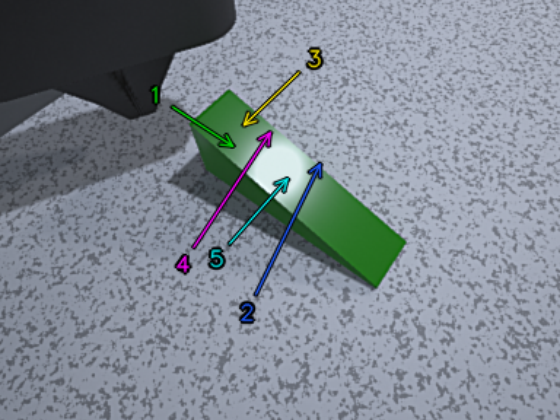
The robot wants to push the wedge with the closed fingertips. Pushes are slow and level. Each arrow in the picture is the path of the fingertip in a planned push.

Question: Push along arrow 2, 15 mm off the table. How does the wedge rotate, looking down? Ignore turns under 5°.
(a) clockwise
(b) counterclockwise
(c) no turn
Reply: b
